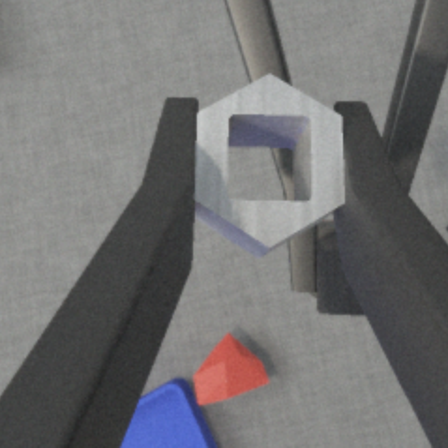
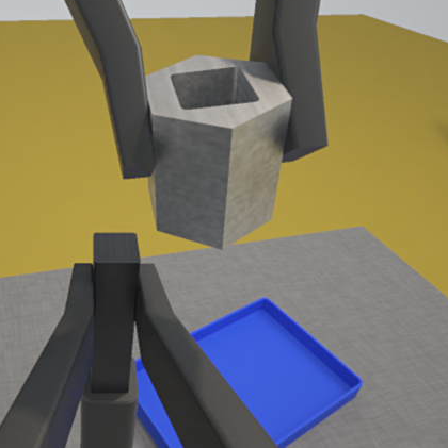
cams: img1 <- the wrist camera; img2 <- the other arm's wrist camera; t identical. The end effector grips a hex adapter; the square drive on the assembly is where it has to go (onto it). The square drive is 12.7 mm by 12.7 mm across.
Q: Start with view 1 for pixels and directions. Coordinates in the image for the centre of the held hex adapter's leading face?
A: (258, 182)

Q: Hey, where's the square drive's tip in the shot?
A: (347, 282)

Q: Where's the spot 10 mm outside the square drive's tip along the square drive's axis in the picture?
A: (348, 287)

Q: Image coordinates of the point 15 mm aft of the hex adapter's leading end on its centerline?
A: (264, 170)

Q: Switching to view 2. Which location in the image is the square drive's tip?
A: (116, 247)

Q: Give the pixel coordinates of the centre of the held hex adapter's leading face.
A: (206, 203)

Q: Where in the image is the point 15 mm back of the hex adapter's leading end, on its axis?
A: (209, 147)

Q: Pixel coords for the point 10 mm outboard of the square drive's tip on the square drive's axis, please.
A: (117, 218)

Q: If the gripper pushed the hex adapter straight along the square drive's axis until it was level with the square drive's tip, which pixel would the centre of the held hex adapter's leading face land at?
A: (190, 299)

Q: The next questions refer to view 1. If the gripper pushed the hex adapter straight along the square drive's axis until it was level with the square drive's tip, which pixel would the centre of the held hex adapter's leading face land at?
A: (268, 185)

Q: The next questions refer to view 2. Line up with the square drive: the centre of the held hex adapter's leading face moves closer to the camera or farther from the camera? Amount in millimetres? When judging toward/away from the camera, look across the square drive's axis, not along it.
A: 16 mm farther

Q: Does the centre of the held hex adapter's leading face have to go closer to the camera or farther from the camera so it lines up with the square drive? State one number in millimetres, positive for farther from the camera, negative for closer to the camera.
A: 16

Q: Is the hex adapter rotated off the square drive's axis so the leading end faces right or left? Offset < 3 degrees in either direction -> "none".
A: Right

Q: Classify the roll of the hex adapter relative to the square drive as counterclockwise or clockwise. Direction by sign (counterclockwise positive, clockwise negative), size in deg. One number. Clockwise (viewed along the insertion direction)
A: 1

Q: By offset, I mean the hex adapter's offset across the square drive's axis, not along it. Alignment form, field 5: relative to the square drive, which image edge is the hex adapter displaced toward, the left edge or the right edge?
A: Right edge

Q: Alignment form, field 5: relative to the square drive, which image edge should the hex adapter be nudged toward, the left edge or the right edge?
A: Left edge

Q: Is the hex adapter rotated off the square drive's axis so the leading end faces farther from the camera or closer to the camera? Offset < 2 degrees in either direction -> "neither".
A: Farther

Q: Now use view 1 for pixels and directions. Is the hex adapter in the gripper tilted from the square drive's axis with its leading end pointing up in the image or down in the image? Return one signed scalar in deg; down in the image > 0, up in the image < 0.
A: 7

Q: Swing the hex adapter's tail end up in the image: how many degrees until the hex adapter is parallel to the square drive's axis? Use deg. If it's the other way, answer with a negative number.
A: -7

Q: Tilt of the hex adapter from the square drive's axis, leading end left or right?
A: Left

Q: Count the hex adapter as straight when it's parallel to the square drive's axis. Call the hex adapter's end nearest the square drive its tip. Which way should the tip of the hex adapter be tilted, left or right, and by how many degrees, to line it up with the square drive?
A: Right, 8 degrees
